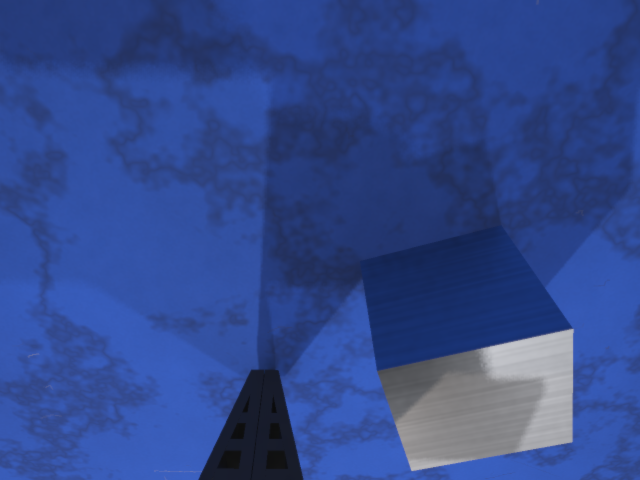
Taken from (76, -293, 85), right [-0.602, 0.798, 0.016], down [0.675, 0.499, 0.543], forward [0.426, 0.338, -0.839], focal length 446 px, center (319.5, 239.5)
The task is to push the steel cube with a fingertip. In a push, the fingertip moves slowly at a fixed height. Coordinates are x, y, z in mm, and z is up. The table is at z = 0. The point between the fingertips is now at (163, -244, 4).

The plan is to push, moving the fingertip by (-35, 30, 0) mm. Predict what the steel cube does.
It slides, and turns counterclockwise by about 45° (seen from above).
